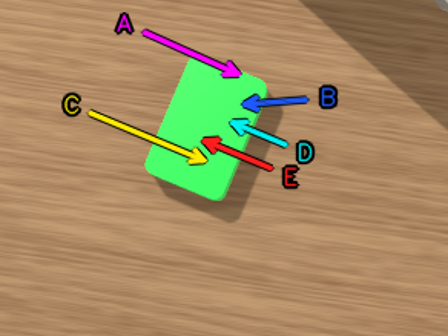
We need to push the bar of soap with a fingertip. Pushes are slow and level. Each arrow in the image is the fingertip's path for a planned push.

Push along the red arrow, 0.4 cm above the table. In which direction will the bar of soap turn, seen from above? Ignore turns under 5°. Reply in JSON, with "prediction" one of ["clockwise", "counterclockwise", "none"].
{"prediction": "clockwise"}
